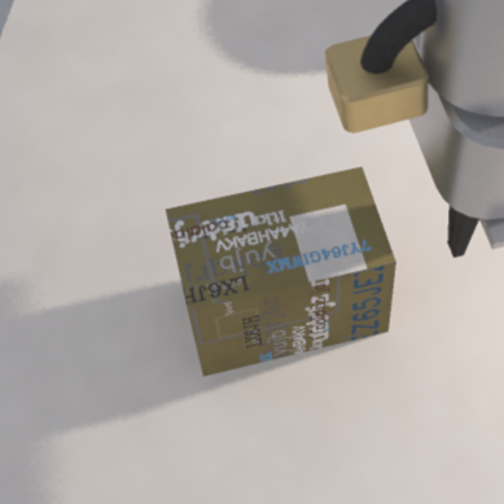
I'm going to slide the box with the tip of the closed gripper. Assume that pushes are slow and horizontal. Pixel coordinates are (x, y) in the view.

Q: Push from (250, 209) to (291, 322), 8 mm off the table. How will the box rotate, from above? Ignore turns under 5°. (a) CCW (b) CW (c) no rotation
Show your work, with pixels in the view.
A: In the view, it goes mostly down.
The center of mass is at (281, 273). Projected to the push's height, it's at (283, 300).
The push's line passes through the center of mass.
Pushing down, through the center of mass, slides it with almost no turn.
Answer: c
